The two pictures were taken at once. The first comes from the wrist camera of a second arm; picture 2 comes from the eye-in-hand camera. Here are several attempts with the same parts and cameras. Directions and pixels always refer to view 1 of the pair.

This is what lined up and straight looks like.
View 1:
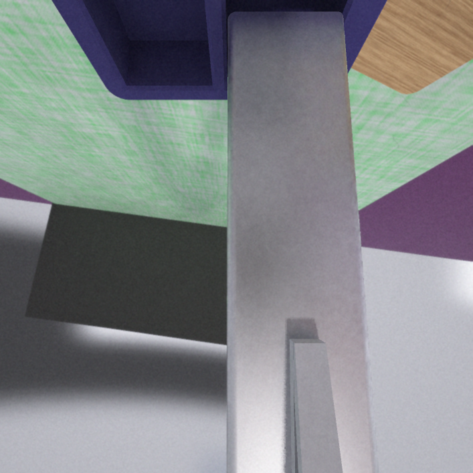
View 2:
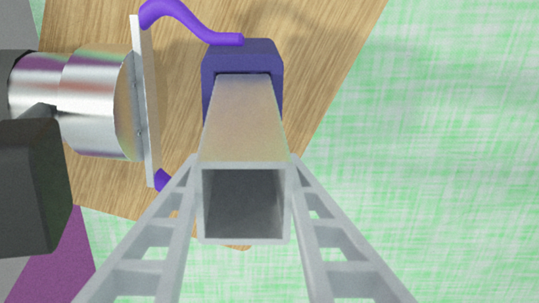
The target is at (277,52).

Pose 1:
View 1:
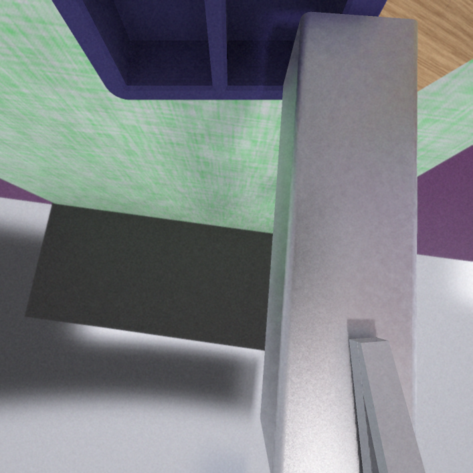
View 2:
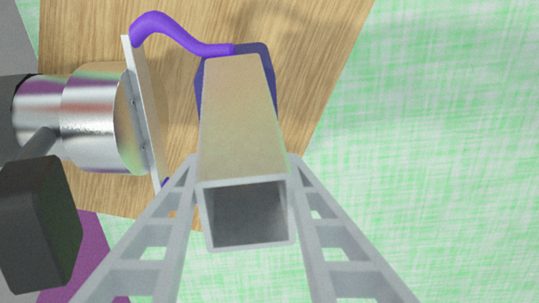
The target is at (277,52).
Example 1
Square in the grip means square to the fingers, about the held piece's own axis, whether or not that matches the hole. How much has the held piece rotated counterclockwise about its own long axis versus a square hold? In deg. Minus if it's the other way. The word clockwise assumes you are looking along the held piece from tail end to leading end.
+5
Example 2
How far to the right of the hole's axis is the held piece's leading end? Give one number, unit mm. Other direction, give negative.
+18
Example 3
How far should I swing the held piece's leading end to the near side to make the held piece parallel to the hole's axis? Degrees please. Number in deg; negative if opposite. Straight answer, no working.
-1
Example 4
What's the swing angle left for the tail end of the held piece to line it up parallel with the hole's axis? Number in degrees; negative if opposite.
-5
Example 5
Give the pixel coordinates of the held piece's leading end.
(339,60)
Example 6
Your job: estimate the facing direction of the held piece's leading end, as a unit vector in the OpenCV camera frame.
[0.09, -0.99, 0.13]

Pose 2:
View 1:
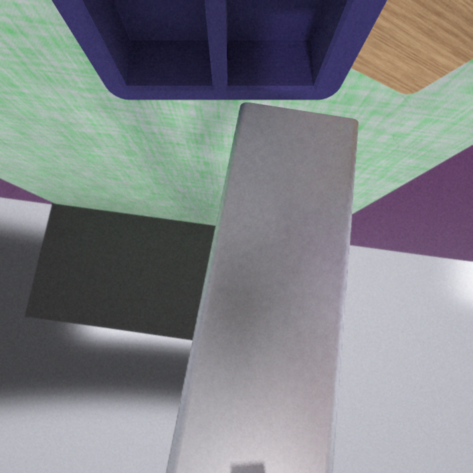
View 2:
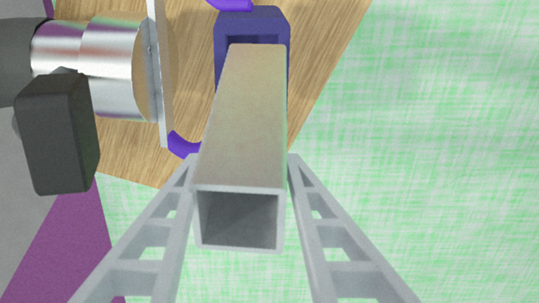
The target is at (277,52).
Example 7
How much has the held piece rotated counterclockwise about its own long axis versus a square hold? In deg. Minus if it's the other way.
0
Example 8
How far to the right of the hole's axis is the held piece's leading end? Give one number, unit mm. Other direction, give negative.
+2
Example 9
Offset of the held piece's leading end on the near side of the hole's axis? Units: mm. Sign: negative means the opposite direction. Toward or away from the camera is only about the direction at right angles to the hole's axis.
-2
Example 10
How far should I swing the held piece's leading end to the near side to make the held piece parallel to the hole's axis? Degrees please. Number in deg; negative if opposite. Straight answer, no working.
+7
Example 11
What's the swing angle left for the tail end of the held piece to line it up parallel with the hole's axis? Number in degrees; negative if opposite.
-9
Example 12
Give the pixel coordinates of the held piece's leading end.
(288,145)
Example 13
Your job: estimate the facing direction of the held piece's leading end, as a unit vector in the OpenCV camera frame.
[0.18, -0.95, 0.25]

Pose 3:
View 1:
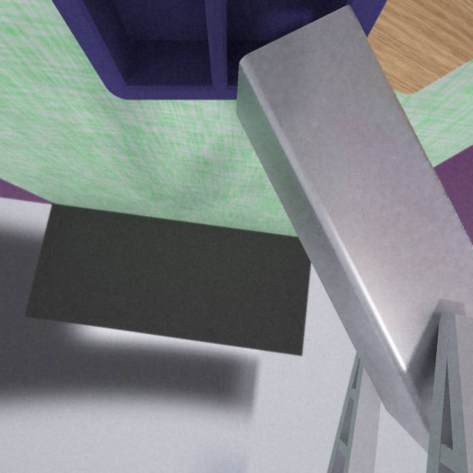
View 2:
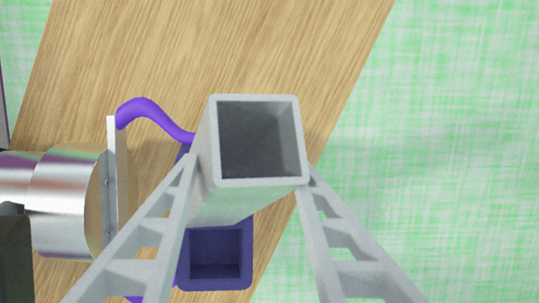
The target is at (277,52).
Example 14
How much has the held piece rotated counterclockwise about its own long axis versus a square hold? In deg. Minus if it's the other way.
+5
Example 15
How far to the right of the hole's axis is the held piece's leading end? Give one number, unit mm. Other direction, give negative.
+2
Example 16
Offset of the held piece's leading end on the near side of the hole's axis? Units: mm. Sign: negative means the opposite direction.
+4
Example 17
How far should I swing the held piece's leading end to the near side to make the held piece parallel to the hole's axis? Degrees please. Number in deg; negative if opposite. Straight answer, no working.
-15
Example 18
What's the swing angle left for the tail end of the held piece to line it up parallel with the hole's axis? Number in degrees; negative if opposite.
+24
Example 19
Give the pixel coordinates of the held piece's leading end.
(284,69)
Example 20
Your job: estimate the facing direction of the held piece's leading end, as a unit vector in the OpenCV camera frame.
[-0.45, -0.89, 0.00]
